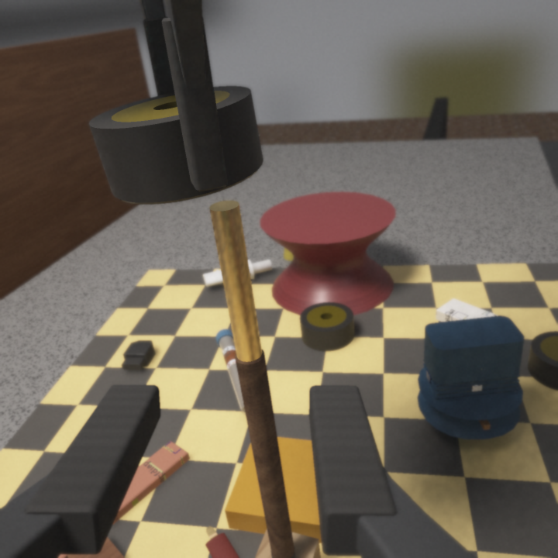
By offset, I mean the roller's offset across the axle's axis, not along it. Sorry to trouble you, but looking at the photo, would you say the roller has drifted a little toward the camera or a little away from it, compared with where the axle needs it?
toward

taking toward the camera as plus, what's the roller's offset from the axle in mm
+1.6 mm

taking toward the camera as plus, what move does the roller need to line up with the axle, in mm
-1.6 mm

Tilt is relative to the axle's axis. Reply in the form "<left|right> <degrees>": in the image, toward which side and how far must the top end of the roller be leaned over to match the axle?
right 3

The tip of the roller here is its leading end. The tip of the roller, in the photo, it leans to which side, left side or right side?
right

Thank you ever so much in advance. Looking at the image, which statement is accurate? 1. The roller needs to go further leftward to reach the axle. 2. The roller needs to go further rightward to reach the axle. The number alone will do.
2

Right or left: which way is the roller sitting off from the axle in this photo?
left
